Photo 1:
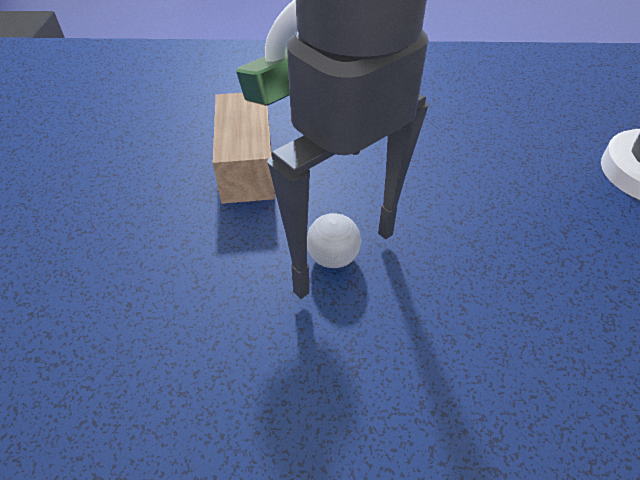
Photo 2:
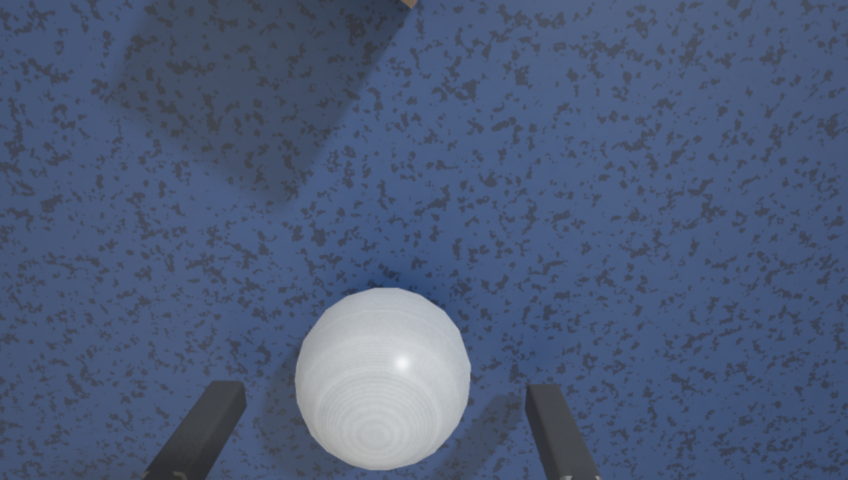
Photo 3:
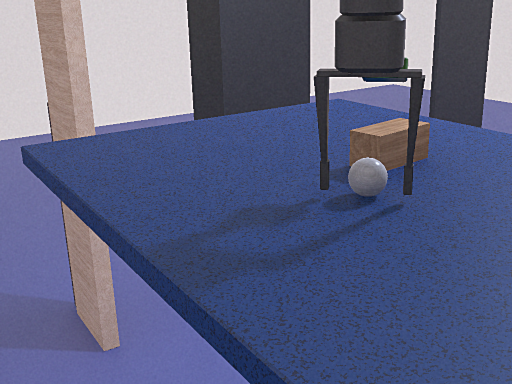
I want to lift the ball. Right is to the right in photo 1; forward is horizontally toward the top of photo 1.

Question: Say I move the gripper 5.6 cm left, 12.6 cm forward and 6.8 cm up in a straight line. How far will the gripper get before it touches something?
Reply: All the way
